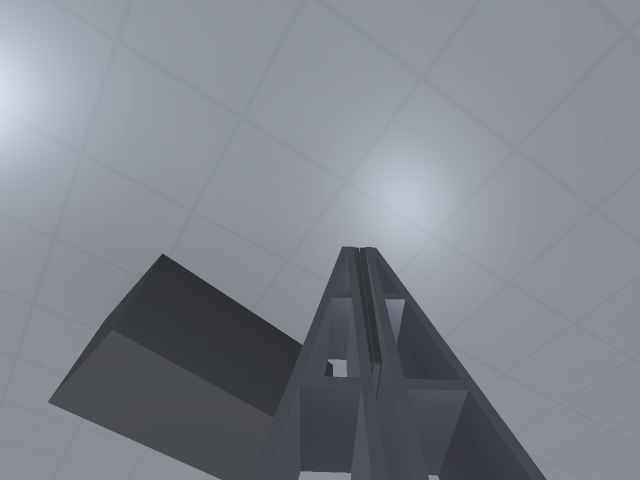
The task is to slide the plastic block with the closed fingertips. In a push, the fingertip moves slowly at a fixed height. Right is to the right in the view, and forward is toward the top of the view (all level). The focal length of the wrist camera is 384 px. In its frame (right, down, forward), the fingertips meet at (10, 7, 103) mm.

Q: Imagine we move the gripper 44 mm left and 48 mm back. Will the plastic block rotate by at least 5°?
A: No

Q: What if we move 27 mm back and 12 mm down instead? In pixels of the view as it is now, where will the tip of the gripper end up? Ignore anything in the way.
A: (350, 311)

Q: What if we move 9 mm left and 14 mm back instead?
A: (323, 307)

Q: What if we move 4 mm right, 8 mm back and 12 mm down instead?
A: (367, 265)
